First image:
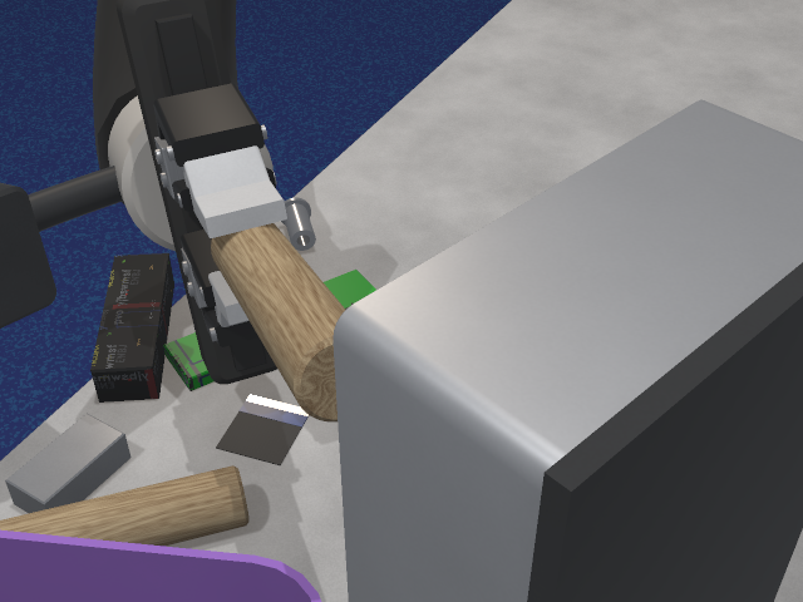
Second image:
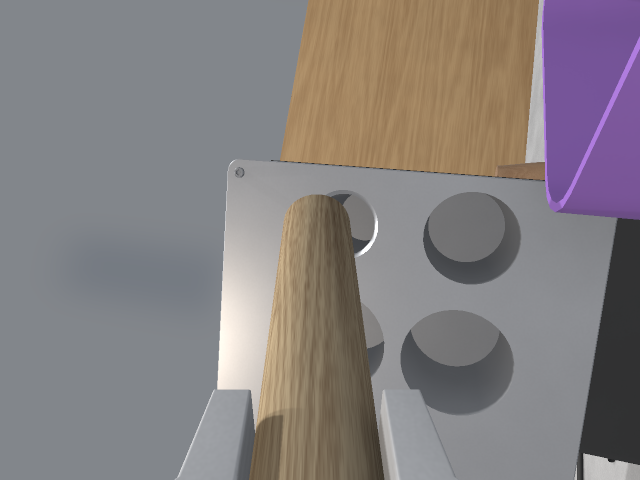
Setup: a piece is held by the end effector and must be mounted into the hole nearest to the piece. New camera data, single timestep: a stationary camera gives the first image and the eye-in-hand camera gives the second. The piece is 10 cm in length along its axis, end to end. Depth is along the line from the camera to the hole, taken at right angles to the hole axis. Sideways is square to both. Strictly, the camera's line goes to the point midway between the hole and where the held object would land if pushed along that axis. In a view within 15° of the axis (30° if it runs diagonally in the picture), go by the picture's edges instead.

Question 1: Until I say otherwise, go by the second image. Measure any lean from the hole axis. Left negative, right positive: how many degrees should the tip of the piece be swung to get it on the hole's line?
14°

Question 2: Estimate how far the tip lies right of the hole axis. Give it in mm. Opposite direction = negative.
-4.2

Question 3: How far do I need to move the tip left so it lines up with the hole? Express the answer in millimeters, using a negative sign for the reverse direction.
-4.2

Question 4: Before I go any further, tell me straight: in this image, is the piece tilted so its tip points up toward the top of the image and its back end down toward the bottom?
Yes

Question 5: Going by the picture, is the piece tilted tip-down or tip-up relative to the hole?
tip-up

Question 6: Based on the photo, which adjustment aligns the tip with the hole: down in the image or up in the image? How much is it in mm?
Down, 2.7 mm

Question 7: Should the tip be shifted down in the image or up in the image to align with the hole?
Down

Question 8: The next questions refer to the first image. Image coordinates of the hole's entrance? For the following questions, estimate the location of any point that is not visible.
[417, 441]

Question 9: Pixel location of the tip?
[342, 381]

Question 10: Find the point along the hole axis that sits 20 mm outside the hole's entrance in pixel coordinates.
[356, 394]

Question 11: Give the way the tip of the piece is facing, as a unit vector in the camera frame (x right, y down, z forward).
[0.35, 0.36, -0.87]

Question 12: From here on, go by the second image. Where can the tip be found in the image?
[316, 222]

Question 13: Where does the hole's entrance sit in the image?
[343, 225]

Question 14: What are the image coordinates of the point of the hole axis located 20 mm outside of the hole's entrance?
[330, 230]

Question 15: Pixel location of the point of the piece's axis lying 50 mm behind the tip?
[316, 319]

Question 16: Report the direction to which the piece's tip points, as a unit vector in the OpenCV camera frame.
[0.00, -0.49, 0.87]

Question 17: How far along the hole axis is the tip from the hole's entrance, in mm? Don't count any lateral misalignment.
22.0 mm

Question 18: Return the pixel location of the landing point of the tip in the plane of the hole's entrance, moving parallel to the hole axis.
[332, 217]

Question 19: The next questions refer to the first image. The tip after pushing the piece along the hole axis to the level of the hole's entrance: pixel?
[409, 433]

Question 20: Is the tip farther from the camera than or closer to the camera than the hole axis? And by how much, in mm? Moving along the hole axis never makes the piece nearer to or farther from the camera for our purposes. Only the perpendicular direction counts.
Closer, 5.0 mm

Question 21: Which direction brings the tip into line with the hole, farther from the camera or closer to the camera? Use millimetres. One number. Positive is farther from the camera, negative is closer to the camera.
5.0
